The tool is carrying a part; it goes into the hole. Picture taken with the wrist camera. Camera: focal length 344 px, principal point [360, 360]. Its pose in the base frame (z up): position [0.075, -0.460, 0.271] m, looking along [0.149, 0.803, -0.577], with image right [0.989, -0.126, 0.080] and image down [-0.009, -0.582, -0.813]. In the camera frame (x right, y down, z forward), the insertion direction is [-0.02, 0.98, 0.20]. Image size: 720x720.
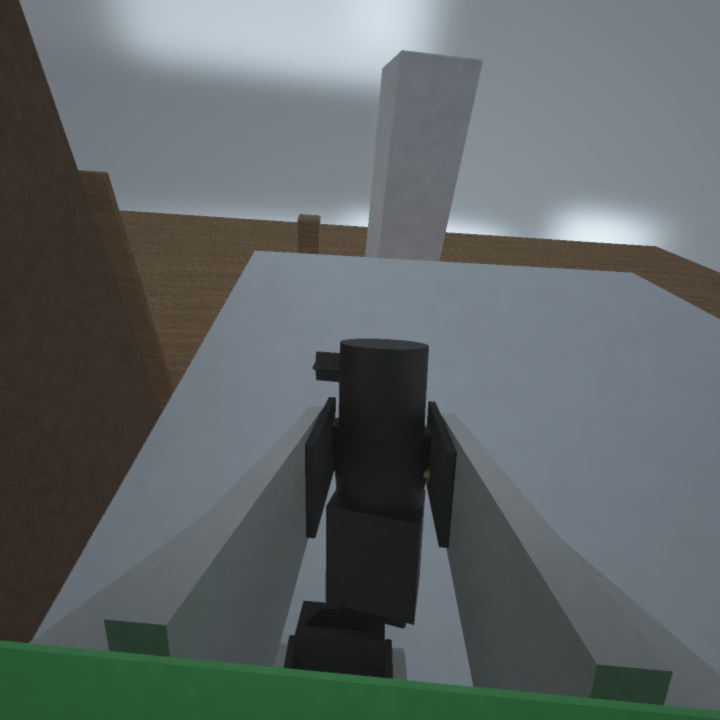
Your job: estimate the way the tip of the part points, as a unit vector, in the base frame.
[0.00, -0.40, -0.91]
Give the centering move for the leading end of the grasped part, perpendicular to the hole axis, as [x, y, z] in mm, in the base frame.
[-9.1, -0.6, 0.3]
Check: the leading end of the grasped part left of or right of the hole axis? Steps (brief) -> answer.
Tip at [373, 612], hole at [341, 619]
Gap along the axis ≈ 0.1 mm
Pushed straight in, it lands at [373, 613]
Its miss has a component of 31.9 px right
Scale that way ≈ 3.59 px/mm
Offset = 31.9 / 3.59 = 8.9 mm
Answer: right
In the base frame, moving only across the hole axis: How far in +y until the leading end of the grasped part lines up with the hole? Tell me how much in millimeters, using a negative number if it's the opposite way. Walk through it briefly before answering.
Move right ≈ -8.9 mm, along [0.99, -0.15, 0.07]
Move away from the camera ≈ -2.1 mm, along [0.17, 0.90, -0.40]
y: -8.9 × -0.15 + -2.1 × 0.9 = -0.6 mm
Answer: -0.6
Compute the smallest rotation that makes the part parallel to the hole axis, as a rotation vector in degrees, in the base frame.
[0, 0, 0]
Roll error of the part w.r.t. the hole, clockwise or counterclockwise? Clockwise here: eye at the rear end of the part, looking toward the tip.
clockwise
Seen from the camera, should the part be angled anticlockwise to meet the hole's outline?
Yes
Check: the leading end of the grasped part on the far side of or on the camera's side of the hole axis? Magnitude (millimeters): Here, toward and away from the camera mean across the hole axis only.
2.1 mm to the far side
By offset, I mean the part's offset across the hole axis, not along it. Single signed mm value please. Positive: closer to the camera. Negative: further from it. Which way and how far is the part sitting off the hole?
-2.1
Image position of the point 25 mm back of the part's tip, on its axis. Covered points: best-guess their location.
[376, 535]
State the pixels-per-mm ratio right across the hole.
3.6
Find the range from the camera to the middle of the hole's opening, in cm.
11.9 cm
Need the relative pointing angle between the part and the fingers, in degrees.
91
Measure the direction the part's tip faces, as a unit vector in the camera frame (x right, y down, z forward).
[-0.02, 0.98, 0.20]
